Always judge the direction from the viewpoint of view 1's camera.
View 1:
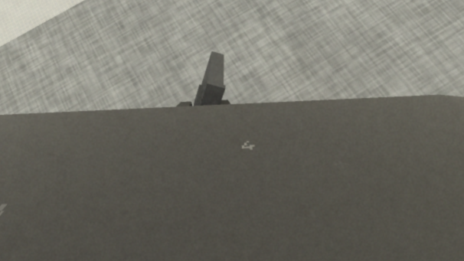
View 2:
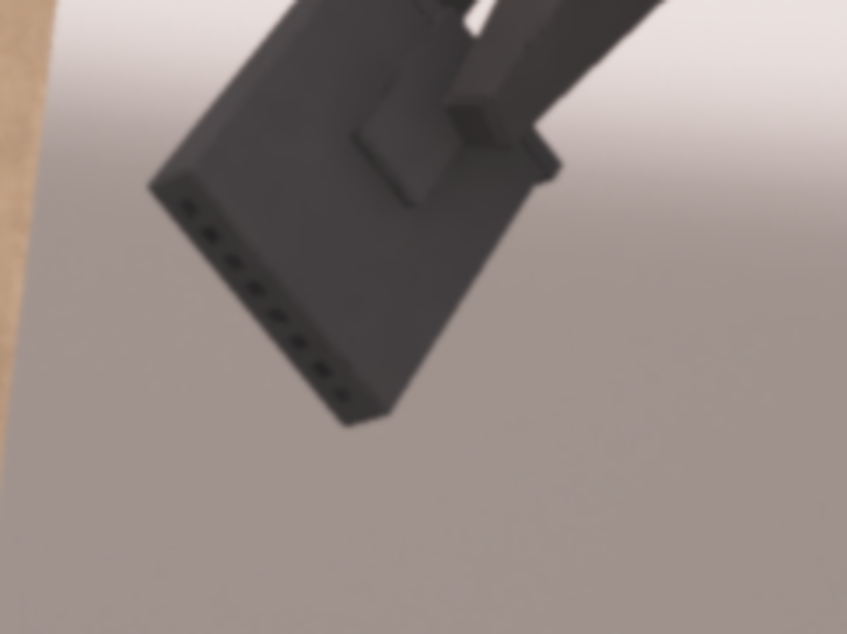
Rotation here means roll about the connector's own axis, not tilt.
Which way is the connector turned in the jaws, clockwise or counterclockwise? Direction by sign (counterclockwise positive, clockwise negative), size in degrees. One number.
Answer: -21

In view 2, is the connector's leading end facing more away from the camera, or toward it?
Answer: Toward
